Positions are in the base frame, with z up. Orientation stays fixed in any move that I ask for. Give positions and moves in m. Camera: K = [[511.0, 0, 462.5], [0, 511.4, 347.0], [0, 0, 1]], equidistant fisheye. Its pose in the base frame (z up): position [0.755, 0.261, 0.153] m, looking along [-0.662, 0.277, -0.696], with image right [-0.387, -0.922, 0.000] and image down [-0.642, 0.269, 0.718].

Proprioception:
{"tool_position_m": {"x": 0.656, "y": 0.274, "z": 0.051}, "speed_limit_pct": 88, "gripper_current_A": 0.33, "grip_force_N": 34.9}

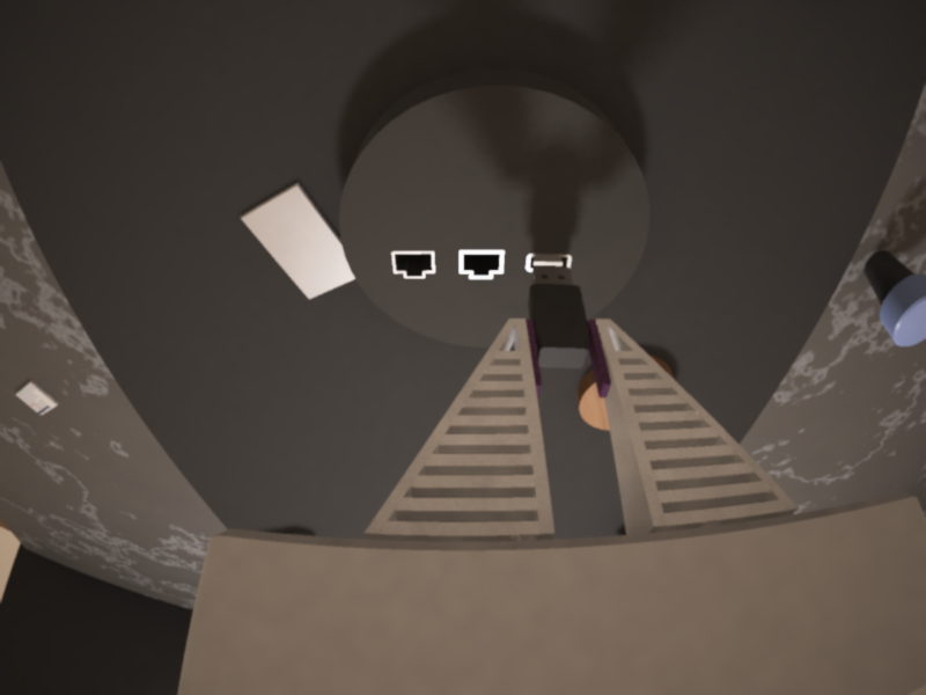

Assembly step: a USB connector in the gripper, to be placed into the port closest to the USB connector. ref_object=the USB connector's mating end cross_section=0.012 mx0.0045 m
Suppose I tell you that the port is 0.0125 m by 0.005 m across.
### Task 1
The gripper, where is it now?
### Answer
{"x": 0.656, "y": 0.274, "z": 0.051}
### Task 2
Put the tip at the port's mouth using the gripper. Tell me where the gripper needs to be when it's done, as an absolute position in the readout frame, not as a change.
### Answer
{"x": 0.656, "y": 0.274, "z": 0.047}
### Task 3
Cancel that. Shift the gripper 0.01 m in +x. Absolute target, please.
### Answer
{"x": 0.666, "y": 0.274, "z": 0.051}
